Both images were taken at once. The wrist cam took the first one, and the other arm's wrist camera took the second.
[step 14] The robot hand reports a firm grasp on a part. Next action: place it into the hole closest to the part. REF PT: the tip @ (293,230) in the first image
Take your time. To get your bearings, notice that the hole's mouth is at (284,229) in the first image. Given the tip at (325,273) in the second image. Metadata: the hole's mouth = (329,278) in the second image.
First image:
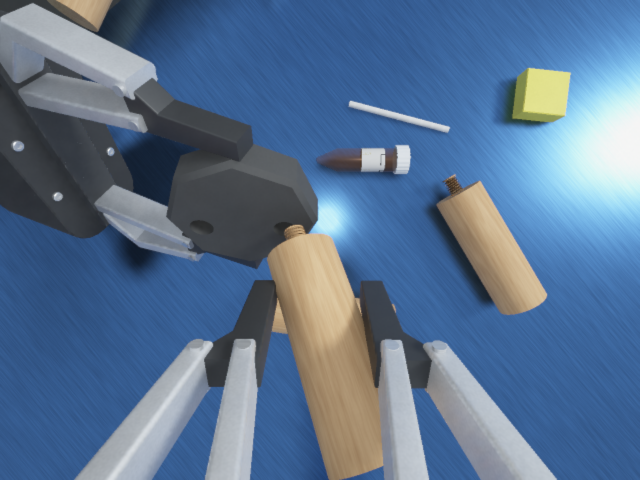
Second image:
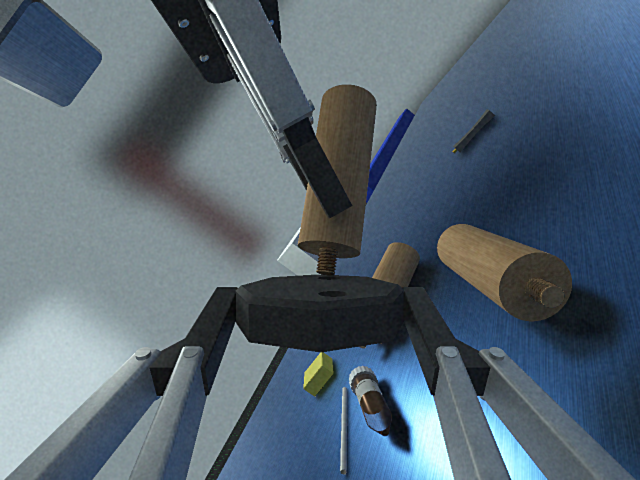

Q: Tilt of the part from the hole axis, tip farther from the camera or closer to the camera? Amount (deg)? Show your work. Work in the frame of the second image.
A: If it were straight, the part would be seen about 82° from end-on
It's seen about 100° from end-on
Its rear end leans 100 - 82 = 18° farther from the camera, so its tip points closer to the camera
Final answer: 18° closer
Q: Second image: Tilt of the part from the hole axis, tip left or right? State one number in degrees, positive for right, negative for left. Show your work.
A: Tip at (325,273)
50 mm back along its center line: (338,182)
If it were straight, that would be at (325,172)
The difference has a component of 13.4 px right
At about 1.94 px/mm, that's 13.4 / 1.94 = 6.9 mm
Its rear end leans asin(6.9 / 50) = 8° that way, so its tip points left
Final answer: -8
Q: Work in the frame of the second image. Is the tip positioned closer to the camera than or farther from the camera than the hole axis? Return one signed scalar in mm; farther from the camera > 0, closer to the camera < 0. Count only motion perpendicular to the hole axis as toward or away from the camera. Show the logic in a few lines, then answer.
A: The second image: tip at (325,273), hole at (329,278)
The first image: tip at (293,230), hole at (284,229)
Let g be the gap along the axis, d the offset away from the second image's camera, and s the offset to the right in the second image
s ≈ -1.8 mm
In the second image it looks 2.2 mm out along the axis: 0.99 g + 0.15 d = 2.2
In the first image it looks 4.2 mm across the axis (right is positive): 1.0 d + 0.03 s = 4.2
Solving: g = 1.6 mm, d = 4.3 mm
Final answer: 4.3
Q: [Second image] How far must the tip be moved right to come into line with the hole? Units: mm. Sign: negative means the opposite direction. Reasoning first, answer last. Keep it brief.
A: Tip at (325,273), hole at (329,278)
Gap along the axis ≈ 1.6 mm
Pushed straight in, it lands at (325,276)
Its miss has a component of 3.6 px left
Scale that way ≈ 2.03 px/mm
Offset = 3.6 / 2.03 = 1.8 mm
Final answer: 1.8
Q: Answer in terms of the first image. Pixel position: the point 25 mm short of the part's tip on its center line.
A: (308,276)
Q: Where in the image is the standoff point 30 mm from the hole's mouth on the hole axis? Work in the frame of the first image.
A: (281,283)
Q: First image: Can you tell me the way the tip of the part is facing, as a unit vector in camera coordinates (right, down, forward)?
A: [-0.31, -0.85, 0.43]
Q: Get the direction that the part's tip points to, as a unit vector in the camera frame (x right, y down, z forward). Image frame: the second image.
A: [-0.14, 0.95, -0.27]
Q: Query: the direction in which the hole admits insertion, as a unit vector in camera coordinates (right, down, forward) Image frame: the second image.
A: [0.00, 1.00, 0.04]
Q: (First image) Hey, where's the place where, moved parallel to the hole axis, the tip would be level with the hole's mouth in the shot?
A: (293,227)
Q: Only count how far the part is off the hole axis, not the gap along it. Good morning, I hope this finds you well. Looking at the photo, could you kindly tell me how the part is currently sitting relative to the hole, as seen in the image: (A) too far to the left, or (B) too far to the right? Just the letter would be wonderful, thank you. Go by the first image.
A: B
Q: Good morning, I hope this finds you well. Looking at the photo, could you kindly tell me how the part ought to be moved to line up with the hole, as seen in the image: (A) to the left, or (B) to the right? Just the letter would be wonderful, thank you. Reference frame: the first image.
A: A
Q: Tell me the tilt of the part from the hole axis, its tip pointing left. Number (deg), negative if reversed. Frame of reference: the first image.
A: 18
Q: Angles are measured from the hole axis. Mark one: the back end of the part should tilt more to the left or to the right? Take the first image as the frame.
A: left
